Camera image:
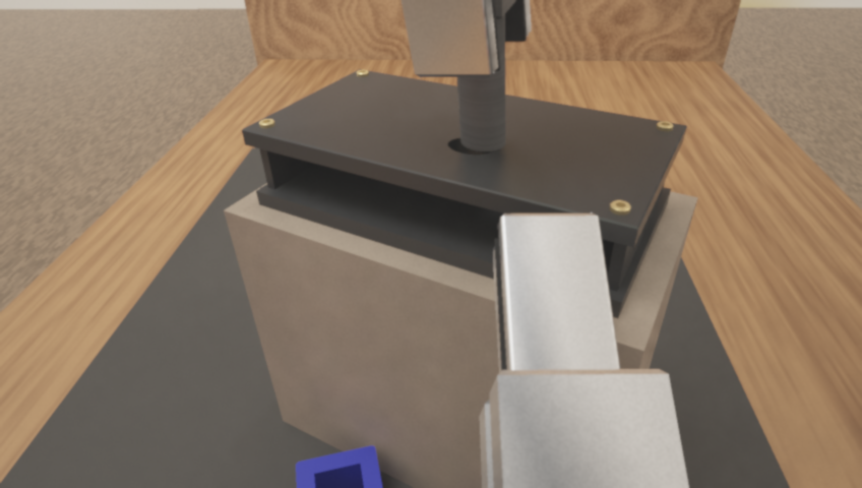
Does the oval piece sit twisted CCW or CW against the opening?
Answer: It sits twisted 4.9° CCW.

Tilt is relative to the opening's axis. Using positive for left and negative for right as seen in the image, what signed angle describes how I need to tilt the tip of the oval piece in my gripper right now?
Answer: 3.2°

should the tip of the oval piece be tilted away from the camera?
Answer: no

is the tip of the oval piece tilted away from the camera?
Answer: yes

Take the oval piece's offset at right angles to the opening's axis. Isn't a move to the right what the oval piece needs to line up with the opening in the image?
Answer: No

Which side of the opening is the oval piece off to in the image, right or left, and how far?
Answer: Right, 3.4 mm

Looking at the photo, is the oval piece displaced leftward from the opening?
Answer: No
